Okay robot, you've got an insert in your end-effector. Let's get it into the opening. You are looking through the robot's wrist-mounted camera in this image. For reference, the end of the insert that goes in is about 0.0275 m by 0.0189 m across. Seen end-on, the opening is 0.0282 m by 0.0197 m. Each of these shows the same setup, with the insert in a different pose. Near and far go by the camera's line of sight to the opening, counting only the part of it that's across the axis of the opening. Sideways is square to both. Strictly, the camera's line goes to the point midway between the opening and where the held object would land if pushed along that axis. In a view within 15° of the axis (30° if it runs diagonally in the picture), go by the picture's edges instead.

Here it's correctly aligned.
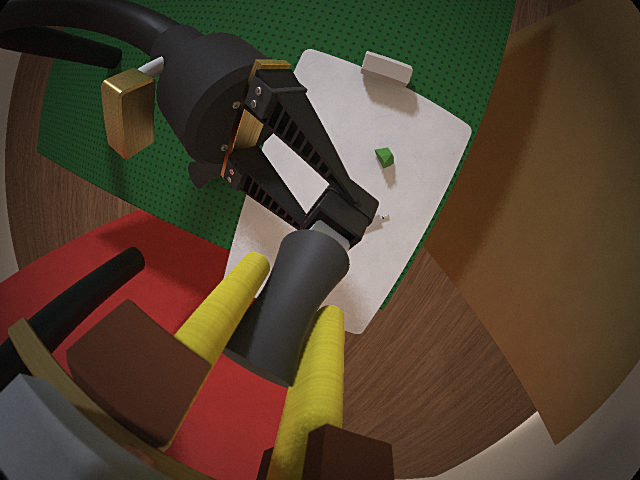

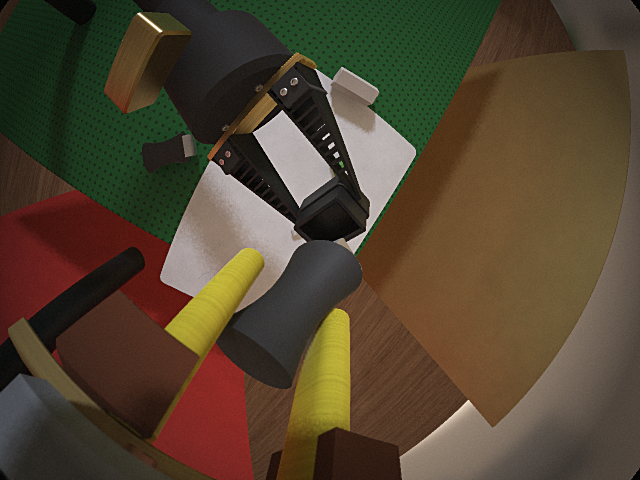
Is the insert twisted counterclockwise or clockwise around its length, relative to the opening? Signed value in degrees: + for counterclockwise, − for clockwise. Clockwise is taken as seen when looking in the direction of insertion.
-1.2
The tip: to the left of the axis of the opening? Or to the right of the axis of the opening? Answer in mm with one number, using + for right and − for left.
6.8
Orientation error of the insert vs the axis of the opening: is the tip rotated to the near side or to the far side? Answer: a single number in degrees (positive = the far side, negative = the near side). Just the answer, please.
4.0
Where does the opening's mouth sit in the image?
(328, 229)
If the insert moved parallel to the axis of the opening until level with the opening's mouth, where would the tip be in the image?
(338, 239)

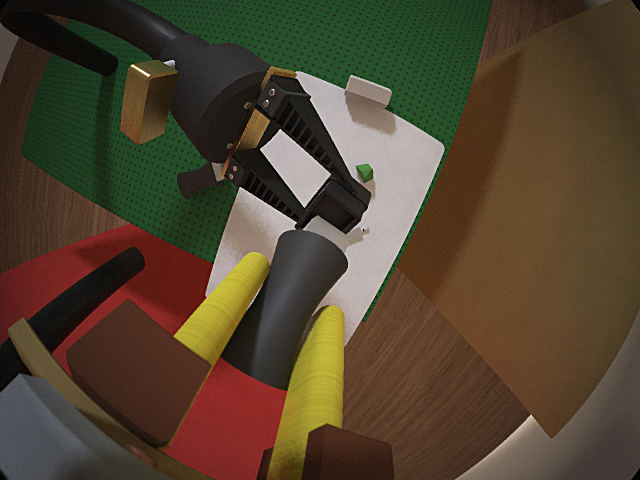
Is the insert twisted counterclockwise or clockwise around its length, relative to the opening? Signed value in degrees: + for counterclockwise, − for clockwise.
1.5
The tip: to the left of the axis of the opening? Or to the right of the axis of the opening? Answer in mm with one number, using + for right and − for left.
1.3
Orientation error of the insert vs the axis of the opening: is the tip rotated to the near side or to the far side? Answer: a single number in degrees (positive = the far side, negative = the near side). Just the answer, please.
-19.0
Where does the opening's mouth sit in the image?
(325, 223)
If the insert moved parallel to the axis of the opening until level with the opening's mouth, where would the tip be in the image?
(333, 214)

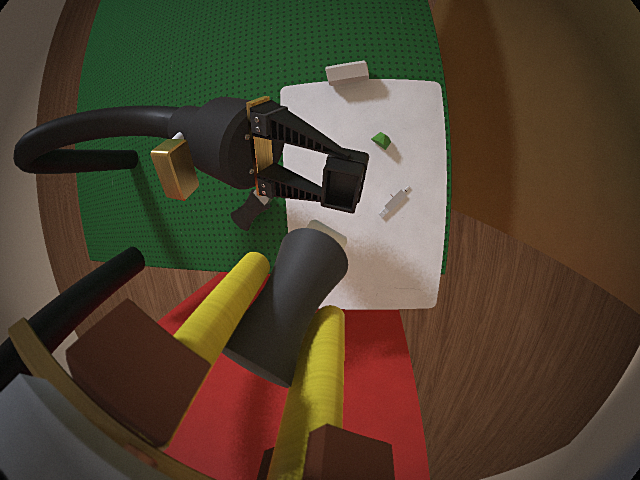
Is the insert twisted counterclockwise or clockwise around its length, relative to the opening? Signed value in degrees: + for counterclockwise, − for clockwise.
-15.6
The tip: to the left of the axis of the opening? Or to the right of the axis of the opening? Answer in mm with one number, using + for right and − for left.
0.7
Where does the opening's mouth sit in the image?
(339, 191)
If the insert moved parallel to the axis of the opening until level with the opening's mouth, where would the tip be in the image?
(344, 182)

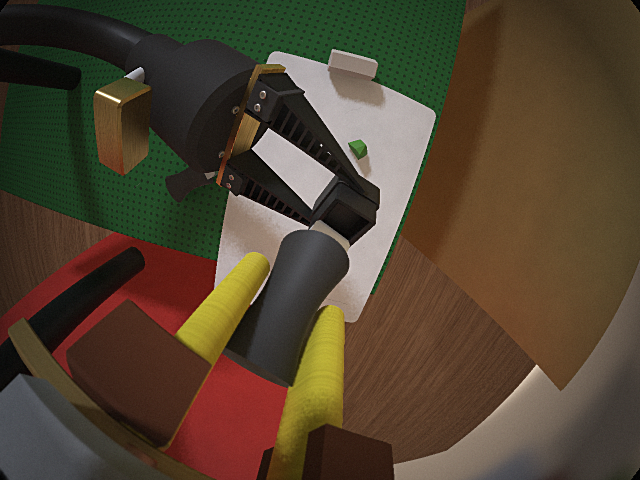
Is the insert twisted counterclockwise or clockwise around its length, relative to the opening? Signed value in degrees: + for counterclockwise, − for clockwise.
0.5
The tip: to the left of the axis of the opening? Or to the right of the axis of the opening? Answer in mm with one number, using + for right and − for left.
-6.8
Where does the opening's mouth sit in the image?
(339, 229)
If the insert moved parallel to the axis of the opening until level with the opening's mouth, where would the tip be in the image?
(327, 223)

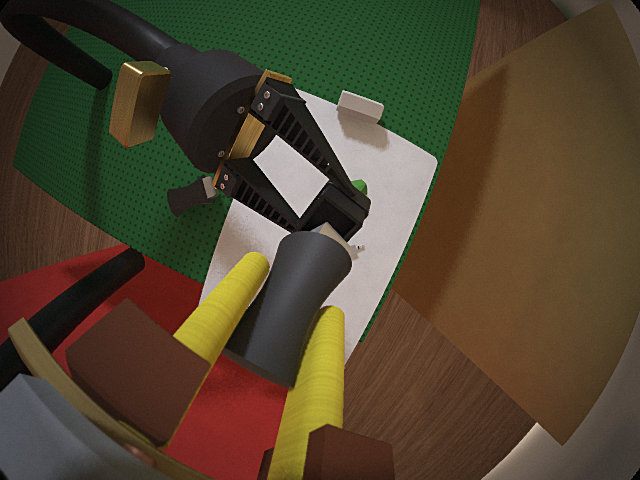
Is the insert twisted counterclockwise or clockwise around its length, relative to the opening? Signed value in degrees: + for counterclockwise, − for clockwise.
-13.3
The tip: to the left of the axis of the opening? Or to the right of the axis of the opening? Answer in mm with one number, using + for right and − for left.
1.7
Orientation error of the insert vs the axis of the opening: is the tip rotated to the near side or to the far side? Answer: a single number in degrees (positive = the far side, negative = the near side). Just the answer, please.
-15.2
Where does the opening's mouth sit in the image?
(324, 231)
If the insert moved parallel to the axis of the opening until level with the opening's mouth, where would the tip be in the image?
(325, 235)

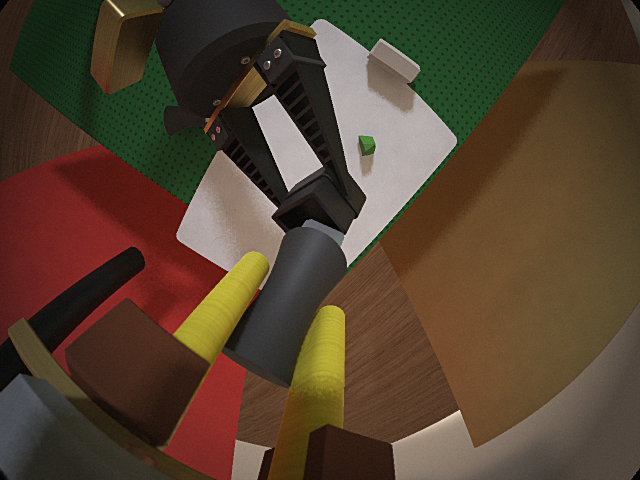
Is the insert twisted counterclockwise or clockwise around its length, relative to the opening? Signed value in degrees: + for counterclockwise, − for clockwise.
36.7
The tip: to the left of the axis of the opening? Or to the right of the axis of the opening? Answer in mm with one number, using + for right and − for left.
11.3
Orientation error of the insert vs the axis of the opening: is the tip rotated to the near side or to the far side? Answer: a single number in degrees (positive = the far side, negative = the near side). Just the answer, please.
0.0
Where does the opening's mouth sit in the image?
(306, 224)
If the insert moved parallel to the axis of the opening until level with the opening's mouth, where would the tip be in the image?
(322, 241)

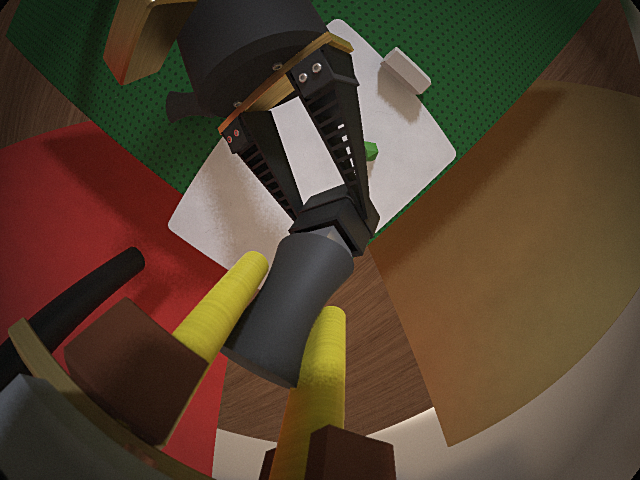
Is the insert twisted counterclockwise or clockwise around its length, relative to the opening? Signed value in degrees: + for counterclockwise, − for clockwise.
0.0
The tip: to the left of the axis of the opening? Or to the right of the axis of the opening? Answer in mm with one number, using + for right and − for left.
-0.2
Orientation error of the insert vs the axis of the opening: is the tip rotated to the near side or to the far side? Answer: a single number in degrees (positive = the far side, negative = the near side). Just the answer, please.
0.5
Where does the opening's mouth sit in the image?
(324, 242)
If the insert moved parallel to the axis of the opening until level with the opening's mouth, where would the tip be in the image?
(323, 242)
